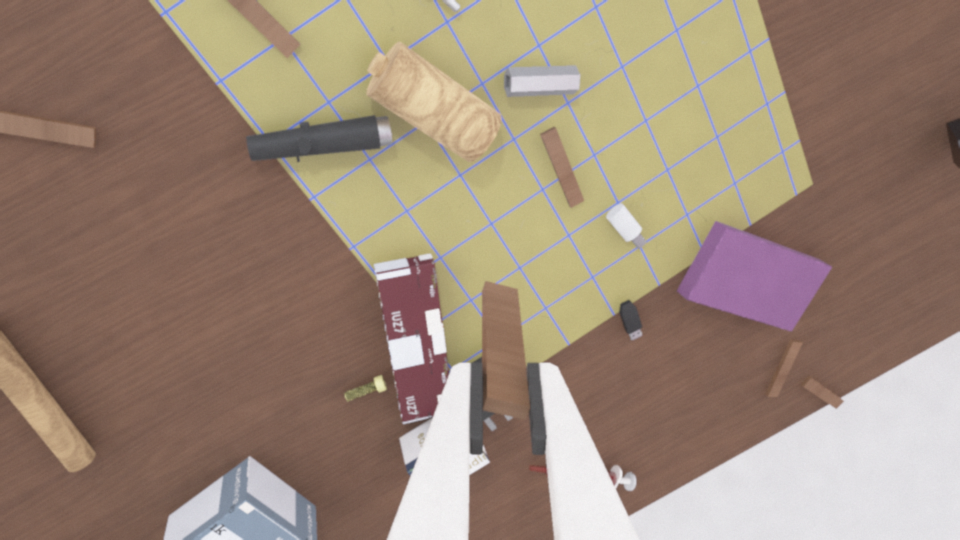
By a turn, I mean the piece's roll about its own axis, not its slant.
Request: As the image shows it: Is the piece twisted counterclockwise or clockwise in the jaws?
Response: clockwise
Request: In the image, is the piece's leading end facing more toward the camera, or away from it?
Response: away
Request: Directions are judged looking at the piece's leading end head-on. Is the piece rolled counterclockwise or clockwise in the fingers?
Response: counterclockwise
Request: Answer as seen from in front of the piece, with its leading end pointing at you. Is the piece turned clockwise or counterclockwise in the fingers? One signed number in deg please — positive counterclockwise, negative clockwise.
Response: 16.1
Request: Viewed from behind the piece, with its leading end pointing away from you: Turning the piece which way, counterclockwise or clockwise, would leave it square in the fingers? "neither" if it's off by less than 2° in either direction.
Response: counterclockwise
